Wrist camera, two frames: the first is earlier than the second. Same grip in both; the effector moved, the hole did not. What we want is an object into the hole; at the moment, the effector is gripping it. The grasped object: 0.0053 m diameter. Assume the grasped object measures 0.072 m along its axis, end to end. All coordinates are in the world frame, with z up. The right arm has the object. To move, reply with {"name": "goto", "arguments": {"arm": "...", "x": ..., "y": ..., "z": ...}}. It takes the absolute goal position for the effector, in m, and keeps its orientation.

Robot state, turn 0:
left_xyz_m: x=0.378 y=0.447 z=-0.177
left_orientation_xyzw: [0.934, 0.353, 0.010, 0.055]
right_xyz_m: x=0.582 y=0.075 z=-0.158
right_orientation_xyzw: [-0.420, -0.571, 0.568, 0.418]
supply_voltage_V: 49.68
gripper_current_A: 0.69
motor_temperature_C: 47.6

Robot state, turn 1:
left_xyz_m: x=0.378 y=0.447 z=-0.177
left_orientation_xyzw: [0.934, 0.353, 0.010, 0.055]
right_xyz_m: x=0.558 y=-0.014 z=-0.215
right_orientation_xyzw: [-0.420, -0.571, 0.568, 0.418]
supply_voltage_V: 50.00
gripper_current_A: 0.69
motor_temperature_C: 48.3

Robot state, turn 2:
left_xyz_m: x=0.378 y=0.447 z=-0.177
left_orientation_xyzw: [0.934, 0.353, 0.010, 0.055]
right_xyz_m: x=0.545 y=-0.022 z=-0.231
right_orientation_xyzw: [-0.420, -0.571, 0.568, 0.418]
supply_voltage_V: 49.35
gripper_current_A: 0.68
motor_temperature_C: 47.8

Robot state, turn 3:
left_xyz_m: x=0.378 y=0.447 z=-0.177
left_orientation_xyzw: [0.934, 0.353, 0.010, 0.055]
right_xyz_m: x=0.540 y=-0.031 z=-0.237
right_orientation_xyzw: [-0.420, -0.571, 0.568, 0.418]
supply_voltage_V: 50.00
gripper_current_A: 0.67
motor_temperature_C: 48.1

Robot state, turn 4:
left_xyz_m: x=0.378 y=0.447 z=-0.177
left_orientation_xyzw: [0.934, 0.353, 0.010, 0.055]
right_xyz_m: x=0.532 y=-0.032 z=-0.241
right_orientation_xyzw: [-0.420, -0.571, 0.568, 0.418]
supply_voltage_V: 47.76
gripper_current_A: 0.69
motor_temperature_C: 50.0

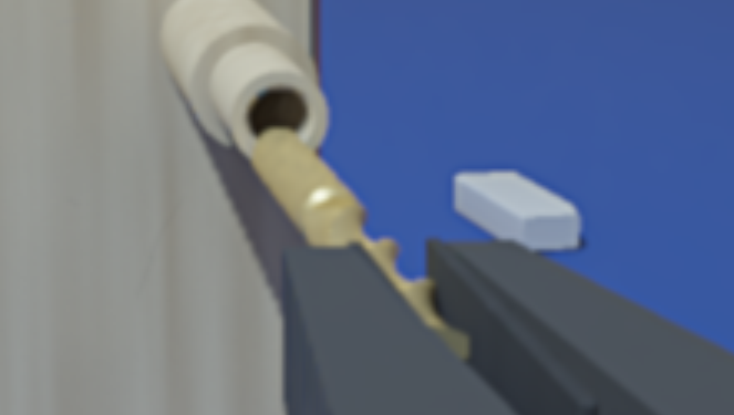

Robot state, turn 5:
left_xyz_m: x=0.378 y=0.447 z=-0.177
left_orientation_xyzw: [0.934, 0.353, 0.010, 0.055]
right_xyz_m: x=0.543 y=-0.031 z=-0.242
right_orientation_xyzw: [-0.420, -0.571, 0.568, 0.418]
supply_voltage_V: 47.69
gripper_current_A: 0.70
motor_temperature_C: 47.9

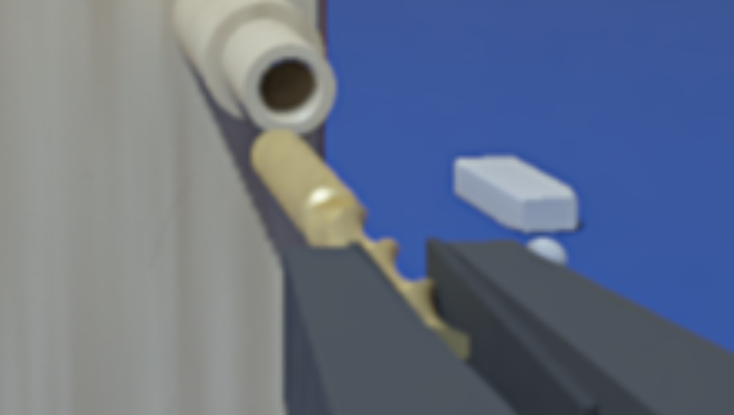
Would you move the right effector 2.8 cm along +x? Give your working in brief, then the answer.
Now at x=0.543 y=-0.031 z=-0.242
Move by x=0.028 y=0.000 z=0.000
x: 0.543 + 0.028 = 0.571
y: -0.031 + 0.000 = -0.031
z: -0.242 + 0.000 = -0.242
Answer: {"name": "goto", "arguments": {"arm": "right", "x": 0.571, "y": -0.031, "z": -0.242}}
